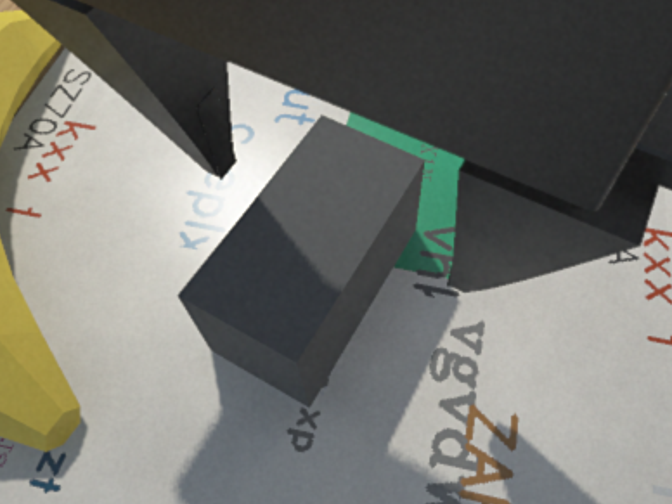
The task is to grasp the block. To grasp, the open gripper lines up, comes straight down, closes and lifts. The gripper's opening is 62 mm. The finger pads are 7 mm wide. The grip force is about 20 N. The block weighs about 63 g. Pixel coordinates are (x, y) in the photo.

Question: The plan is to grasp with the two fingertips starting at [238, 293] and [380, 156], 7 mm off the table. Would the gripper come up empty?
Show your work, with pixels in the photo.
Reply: Way in: a finger hits the block at [224, 251].
Answer: Yes.
